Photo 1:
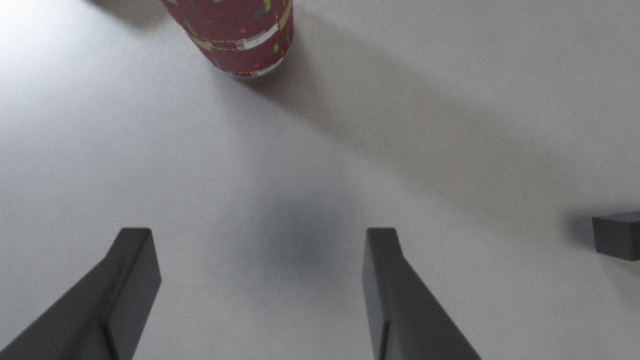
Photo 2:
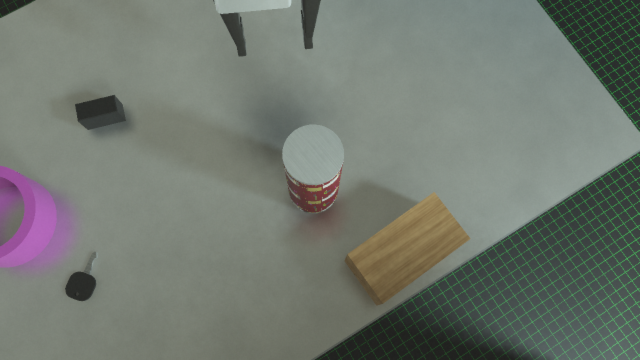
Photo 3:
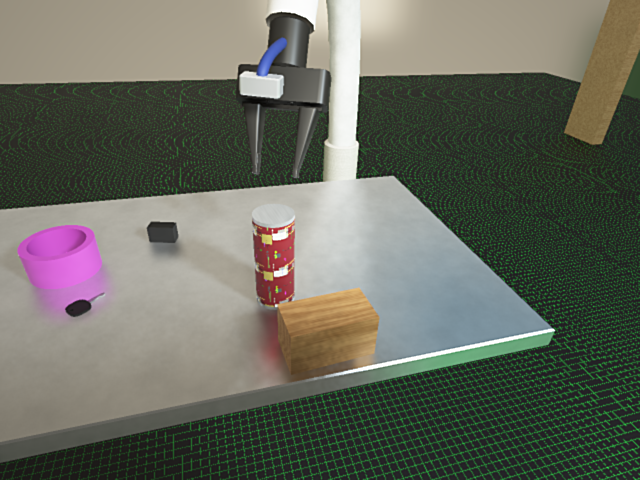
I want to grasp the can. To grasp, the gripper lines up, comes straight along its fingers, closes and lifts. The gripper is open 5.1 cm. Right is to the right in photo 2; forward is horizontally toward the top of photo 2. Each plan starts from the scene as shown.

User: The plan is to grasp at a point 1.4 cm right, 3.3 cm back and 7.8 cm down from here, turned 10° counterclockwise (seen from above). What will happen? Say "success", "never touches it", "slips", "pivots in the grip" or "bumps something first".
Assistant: never touches it

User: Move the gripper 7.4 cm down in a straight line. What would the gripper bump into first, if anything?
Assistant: Nothing

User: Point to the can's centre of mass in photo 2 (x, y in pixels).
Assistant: (313, 173)
